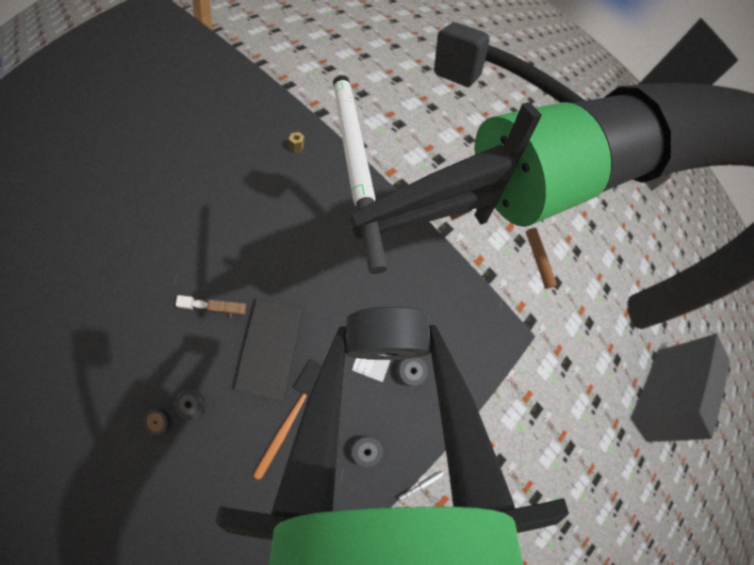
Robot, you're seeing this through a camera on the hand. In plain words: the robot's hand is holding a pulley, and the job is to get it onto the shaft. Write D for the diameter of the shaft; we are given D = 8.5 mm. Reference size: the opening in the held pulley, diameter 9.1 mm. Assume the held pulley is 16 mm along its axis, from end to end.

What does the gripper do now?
Tilt the pulley's rear end 9° right, pivoting on its leading end. Then slide it straight on.
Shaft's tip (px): (377, 270)
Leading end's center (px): (387, 317)
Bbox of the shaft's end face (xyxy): [368, 266, 387, 273]
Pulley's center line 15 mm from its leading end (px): (388, 351)
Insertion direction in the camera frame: [-0.18, -0.93, 0.33]
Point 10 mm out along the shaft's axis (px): (381, 291)
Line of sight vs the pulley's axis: 76°
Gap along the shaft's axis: 2.22 cm
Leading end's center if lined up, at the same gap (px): (387, 317)
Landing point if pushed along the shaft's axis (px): (378, 270)
